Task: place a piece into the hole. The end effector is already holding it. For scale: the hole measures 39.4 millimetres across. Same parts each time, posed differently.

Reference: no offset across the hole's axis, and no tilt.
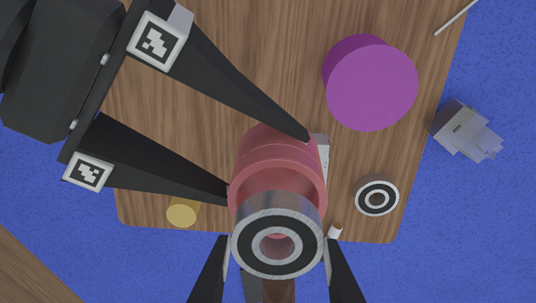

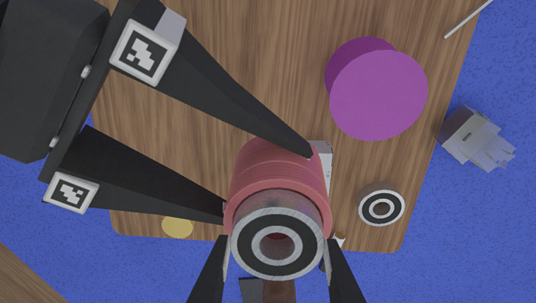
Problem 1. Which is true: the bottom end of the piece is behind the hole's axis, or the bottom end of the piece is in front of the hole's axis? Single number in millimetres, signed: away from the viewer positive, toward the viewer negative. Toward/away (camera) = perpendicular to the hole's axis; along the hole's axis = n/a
+0.1
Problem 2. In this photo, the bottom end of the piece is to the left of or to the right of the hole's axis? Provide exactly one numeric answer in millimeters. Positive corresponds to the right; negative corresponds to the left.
0.0
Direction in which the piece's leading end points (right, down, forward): [0.04, -0.45, 0.89]

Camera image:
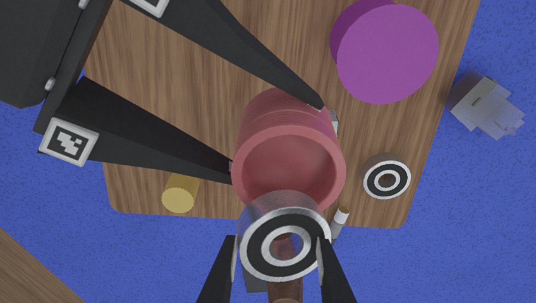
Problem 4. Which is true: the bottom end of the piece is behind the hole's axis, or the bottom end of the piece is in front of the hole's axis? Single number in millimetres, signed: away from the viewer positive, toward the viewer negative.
+22.7
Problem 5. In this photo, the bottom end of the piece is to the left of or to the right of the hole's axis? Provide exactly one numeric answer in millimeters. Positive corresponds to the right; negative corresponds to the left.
-4.6
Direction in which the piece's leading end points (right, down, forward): [-0.19, -0.44, 0.88]

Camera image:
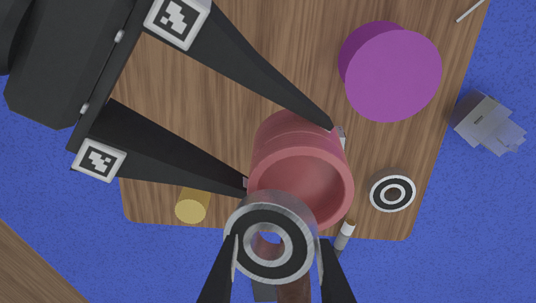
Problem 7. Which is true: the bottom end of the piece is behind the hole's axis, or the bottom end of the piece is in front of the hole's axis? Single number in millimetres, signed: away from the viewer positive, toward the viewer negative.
+10.8
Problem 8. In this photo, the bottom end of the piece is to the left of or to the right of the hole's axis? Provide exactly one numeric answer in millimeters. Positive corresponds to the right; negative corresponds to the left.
-12.0
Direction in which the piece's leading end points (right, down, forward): [0.24, -0.33, 0.92]

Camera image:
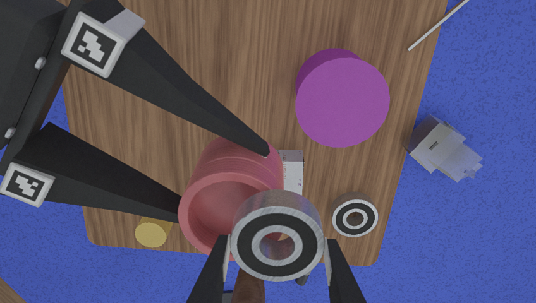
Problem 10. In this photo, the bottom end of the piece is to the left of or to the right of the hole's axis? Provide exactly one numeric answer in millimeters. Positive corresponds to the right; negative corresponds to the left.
+20.4
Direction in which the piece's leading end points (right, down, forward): [0.02, -0.43, 0.90]

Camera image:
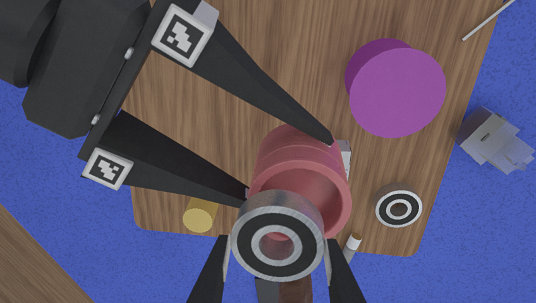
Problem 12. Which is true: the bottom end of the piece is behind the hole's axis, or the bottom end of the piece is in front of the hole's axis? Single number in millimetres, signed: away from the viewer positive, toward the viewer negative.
+3.4
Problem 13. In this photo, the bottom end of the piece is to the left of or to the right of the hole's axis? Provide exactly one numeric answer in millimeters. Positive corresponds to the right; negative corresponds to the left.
-8.4
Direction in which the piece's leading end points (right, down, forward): [0.12, -0.42, 0.90]

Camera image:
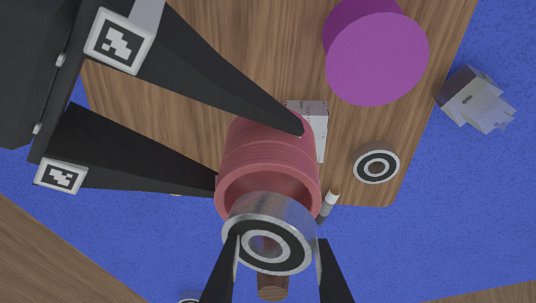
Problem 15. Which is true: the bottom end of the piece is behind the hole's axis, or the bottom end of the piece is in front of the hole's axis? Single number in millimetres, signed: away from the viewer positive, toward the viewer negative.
+3.0
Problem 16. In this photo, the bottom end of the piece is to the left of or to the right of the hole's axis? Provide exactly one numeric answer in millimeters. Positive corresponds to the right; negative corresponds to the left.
+2.8
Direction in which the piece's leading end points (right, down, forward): [0.27, -0.61, 0.75]

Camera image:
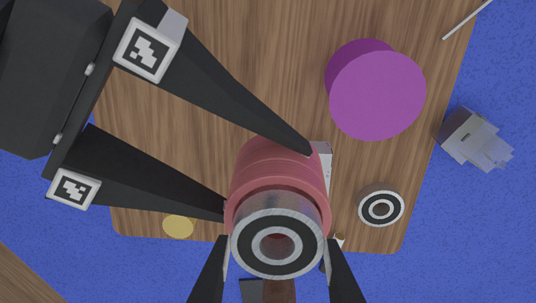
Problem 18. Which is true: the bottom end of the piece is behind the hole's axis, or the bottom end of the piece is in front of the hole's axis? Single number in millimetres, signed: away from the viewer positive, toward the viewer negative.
-0.2
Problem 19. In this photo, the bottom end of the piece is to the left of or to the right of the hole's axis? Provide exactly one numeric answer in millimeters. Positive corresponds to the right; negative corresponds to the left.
-0.1
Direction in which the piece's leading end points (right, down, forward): [0.03, -0.48, 0.88]
